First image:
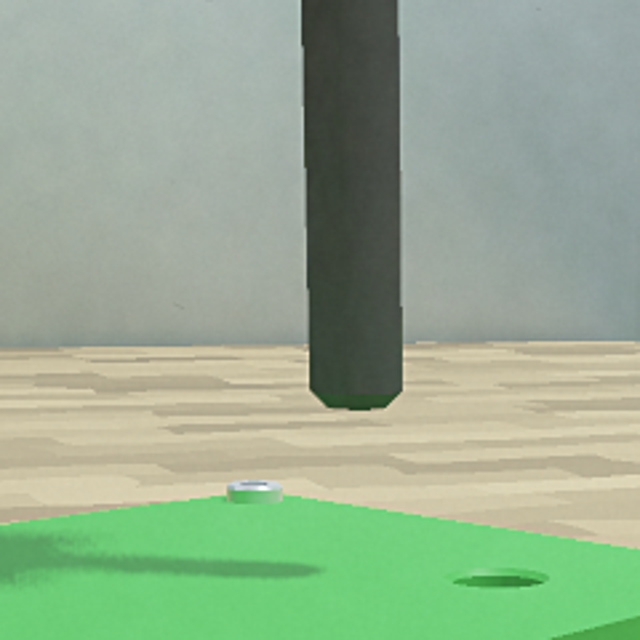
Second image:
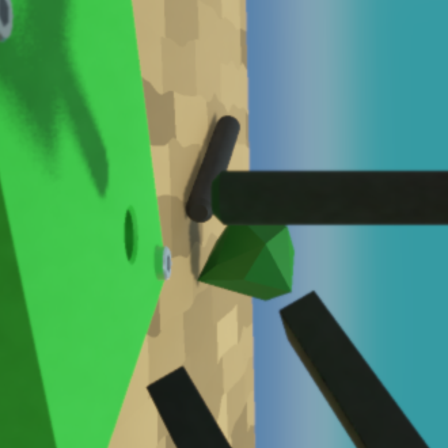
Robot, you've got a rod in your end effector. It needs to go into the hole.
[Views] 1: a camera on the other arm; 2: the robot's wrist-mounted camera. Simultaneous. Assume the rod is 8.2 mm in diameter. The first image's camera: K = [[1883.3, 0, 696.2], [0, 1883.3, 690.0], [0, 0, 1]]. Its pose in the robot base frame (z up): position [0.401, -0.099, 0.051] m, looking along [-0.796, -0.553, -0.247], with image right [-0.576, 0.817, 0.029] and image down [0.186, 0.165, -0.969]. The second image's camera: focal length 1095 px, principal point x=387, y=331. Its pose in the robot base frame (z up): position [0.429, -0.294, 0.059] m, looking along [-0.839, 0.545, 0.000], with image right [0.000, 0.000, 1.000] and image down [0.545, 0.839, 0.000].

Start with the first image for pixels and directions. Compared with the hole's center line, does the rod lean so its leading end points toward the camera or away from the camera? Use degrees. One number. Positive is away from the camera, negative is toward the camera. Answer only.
0
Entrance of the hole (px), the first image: x=497, y=577
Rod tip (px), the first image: x=356, y=407
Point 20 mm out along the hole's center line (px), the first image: x=498, y=357
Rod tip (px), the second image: x=213, y=197
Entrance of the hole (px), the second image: x=131, y=235
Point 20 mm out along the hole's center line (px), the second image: x=254, y=235
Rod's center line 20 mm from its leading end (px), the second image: x=345, y=197
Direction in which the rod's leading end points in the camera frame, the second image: [-1.00, 0.00, 0.00]
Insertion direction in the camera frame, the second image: [-1.00, 0.00, 0.00]
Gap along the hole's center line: 15.2 mm
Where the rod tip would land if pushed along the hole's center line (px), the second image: x=113, y=197
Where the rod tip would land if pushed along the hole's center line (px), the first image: x=359, y=573
